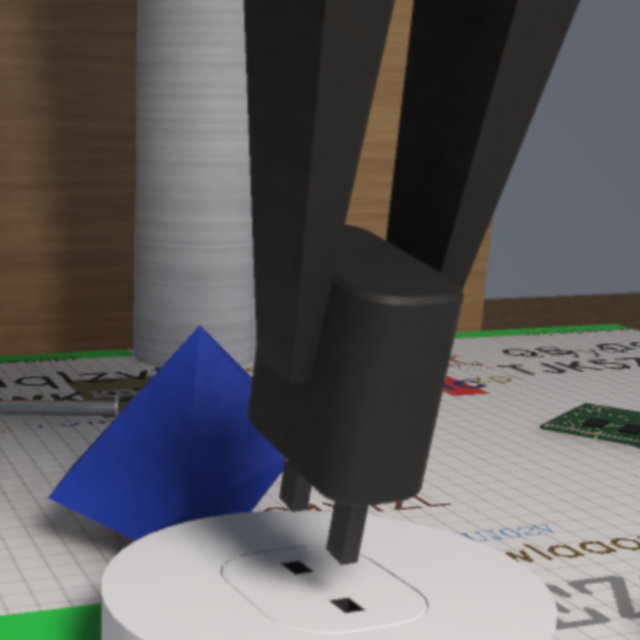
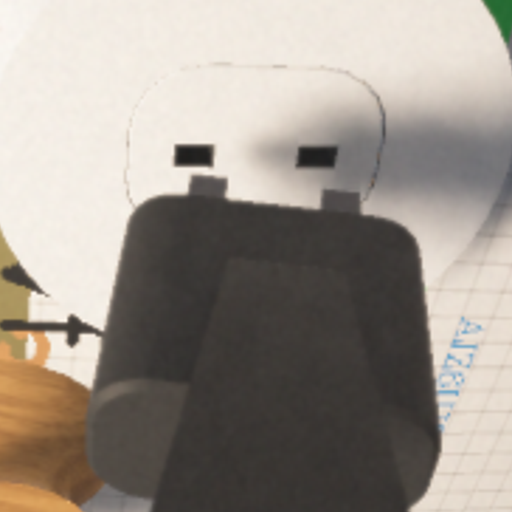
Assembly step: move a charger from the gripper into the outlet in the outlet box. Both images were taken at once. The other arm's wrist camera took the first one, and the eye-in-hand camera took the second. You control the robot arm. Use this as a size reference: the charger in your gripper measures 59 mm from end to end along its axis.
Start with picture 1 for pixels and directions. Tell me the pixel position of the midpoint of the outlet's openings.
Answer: (321, 585)
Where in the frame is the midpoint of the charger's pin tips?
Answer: (316, 530)
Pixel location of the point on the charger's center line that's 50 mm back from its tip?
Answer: (355, 302)
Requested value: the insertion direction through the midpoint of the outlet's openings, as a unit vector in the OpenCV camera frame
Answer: [-0.01, 0.94, 0.35]
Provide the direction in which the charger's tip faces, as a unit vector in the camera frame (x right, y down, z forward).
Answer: [-0.08, 0.86, 0.51]
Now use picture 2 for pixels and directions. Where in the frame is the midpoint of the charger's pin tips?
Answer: (274, 191)
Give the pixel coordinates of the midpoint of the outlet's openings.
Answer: (256, 156)
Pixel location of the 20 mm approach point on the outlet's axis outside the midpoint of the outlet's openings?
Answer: (274, 226)
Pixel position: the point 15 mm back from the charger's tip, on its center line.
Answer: (271, 246)
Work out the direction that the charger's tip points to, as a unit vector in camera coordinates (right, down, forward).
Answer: [0.03, -0.60, 0.80]
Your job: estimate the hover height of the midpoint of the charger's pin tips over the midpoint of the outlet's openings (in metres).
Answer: 0.0123 m
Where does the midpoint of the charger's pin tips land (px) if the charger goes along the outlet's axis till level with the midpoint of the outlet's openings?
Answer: (262, 149)
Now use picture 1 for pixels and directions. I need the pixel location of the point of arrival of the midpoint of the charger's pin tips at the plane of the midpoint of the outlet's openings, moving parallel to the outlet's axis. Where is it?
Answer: (313, 584)
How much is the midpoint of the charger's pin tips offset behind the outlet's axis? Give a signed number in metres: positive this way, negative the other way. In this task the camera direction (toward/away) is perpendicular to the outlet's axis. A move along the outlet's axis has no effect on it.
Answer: 0.0002
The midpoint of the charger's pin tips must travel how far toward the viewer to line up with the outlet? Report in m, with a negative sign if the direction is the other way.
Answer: 0.0002
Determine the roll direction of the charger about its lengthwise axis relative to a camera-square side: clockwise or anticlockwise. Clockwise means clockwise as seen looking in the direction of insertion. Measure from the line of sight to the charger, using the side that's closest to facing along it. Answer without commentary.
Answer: anticlockwise
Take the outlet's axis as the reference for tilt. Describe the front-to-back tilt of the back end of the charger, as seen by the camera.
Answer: Leaning toward the camera
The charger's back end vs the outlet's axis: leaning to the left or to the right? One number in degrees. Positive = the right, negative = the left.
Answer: 5
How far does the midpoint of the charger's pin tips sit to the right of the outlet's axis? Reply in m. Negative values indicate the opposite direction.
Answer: -0.0017
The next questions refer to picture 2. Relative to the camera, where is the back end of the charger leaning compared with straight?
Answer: Toward the camera
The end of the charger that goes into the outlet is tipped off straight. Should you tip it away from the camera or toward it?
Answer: toward
